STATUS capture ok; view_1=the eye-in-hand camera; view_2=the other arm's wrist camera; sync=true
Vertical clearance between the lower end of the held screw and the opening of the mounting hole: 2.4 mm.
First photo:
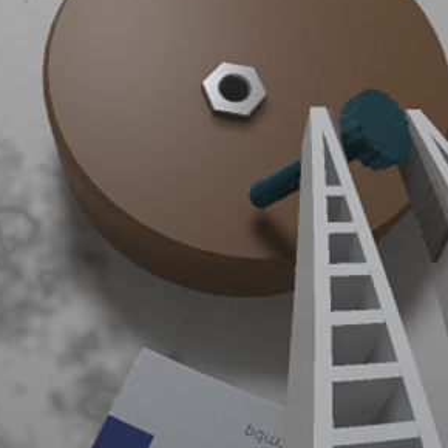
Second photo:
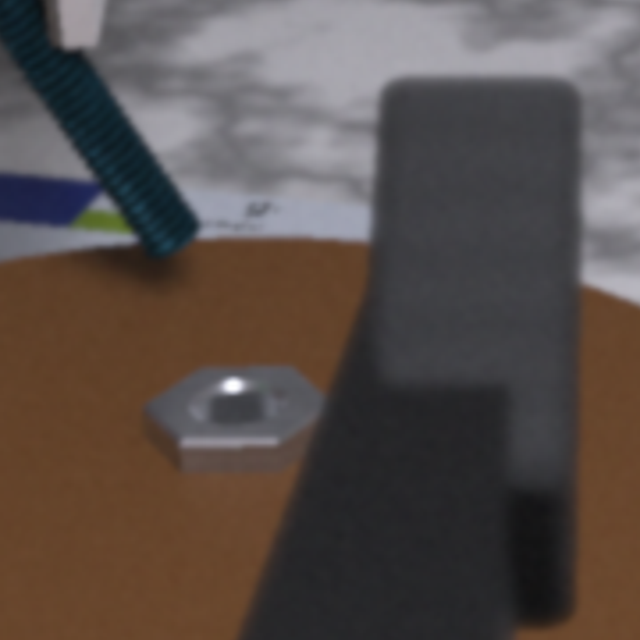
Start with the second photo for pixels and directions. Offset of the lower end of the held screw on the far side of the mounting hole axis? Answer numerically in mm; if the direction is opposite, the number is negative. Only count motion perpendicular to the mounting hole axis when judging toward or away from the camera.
29

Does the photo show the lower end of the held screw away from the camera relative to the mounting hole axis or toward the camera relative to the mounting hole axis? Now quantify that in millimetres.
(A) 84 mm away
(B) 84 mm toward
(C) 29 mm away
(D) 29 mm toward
C

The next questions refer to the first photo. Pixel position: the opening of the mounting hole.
[234, 87]

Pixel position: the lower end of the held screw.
[258, 196]

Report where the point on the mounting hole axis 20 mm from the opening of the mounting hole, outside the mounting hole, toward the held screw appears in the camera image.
[245, 40]

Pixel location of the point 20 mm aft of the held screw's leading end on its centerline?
[318, 162]

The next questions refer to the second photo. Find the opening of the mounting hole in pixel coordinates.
[238, 402]

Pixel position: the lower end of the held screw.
[175, 240]

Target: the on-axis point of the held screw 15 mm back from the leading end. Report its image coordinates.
[86, 112]

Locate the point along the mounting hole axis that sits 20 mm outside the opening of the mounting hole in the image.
[221, 186]

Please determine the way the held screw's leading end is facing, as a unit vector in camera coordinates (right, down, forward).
[0.48, 0.76, 0.44]

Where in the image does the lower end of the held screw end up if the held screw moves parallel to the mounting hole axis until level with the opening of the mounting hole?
[177, 265]

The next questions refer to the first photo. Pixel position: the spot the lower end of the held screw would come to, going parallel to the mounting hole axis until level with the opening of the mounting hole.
[256, 200]

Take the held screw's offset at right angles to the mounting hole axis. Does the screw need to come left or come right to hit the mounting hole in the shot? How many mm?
Left, 12 mm

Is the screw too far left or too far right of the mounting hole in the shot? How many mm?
Right, 12 mm

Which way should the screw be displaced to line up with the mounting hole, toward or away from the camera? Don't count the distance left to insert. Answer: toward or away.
away

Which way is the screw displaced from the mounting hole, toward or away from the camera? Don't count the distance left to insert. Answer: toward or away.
toward
